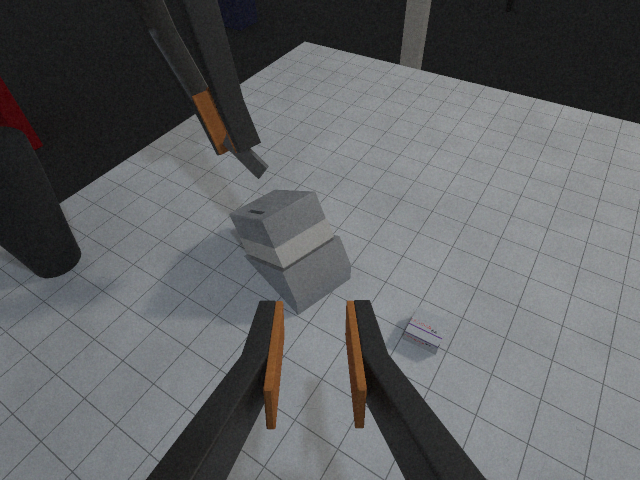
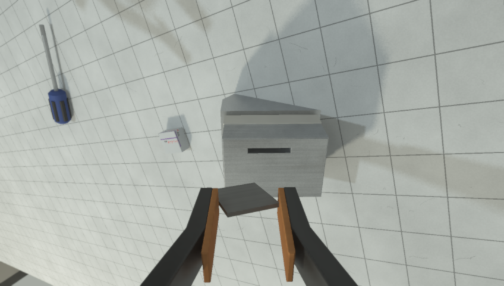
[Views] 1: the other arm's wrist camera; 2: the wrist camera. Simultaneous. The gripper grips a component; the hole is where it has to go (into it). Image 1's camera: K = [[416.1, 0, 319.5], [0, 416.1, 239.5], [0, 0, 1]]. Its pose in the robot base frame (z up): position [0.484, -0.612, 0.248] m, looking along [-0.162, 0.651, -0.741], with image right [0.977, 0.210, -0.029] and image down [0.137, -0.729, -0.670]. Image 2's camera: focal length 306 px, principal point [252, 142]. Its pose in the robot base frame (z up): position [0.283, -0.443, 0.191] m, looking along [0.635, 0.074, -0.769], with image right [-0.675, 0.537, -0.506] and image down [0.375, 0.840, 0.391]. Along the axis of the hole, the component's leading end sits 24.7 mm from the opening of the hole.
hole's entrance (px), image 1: [255, 211]
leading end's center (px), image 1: [263, 173]
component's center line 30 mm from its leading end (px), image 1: [228, 138]
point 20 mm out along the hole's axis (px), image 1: [243, 185]
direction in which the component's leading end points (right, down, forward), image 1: [0.71, 0.69, 0.16]
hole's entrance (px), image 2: [269, 150]
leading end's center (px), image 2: [233, 187]
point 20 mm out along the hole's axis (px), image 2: [272, 168]
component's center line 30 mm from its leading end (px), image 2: [252, 208]
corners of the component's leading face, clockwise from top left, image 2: [210, 189], [254, 182], [254, 186], [210, 193]
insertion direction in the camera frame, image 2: [-0.03, -0.45, 0.89]
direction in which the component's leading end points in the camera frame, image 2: [-0.34, -0.16, 0.93]
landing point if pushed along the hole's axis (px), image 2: [234, 163]
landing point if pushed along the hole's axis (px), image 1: [278, 208]

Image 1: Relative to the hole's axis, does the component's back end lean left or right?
left

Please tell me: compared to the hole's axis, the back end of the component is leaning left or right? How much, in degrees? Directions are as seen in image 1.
left, 22°

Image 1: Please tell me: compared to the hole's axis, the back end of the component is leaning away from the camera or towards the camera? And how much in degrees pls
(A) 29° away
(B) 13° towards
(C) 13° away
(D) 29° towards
C

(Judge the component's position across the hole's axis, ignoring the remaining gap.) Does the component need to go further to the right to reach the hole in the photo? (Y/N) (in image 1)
N

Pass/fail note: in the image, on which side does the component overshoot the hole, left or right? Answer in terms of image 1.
Right

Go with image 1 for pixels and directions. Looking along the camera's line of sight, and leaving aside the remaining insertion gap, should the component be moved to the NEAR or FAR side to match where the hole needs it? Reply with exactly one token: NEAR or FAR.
FAR

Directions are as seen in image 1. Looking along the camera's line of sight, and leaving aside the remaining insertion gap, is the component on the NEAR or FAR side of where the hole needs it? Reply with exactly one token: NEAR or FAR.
NEAR

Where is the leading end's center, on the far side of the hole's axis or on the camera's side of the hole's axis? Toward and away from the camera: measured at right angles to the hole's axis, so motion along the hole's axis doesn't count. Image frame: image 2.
far side

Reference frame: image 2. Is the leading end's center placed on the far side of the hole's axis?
yes
